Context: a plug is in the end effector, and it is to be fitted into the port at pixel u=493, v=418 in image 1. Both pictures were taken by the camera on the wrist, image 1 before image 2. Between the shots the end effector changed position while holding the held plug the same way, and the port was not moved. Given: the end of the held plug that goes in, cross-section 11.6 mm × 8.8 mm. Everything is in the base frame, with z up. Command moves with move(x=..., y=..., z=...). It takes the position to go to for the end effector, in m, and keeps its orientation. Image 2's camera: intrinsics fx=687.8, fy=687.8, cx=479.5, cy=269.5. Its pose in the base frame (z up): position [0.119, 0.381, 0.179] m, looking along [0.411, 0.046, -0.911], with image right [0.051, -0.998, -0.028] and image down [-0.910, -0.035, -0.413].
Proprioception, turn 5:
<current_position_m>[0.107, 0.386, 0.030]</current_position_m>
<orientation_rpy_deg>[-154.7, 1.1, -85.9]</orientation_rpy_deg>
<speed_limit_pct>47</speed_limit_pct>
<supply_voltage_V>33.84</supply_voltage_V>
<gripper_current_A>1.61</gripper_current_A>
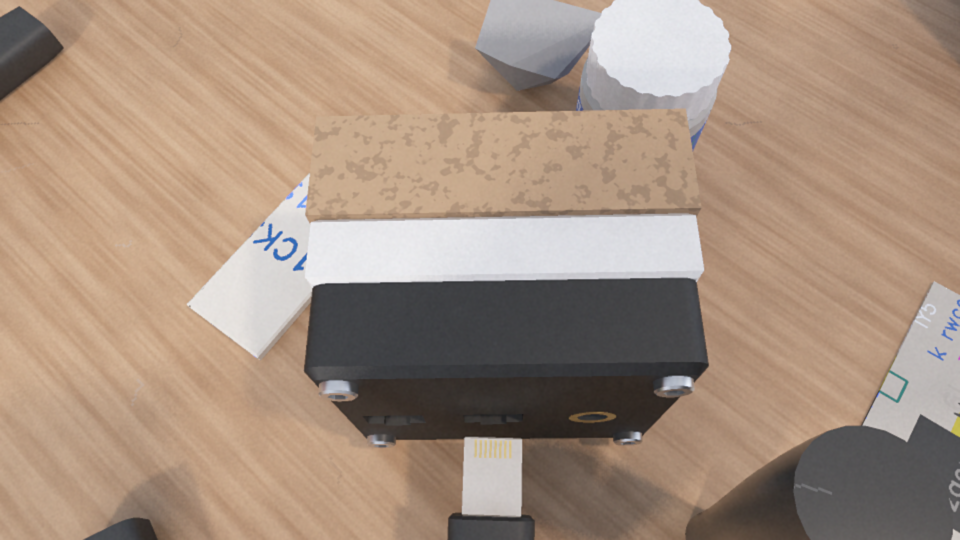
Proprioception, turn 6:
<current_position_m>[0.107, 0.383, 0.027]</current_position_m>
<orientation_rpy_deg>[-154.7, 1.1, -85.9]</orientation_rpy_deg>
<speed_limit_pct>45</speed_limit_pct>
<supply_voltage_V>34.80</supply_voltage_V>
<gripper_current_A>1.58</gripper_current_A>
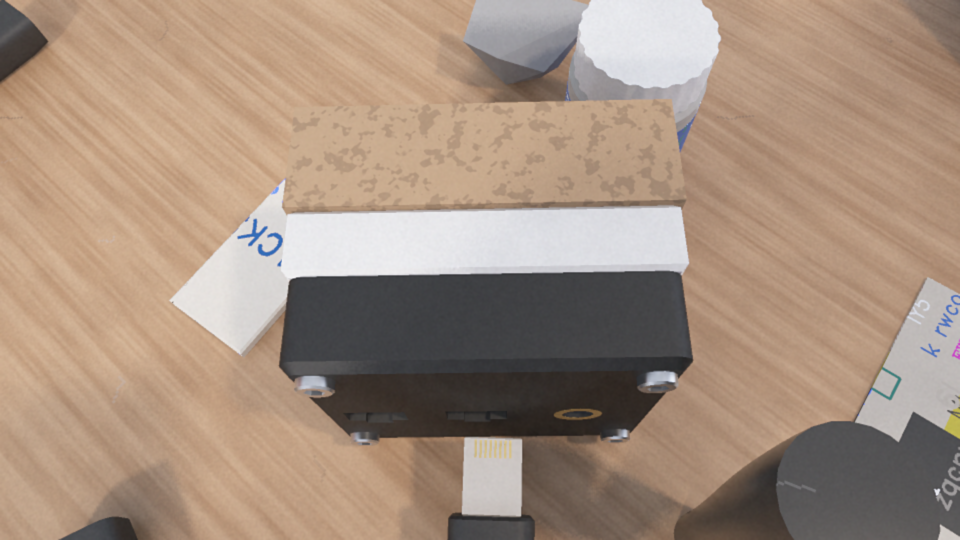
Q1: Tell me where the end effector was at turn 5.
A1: [0.107, 0.386, 0.030]
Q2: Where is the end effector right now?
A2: [0.107, 0.383, 0.027]
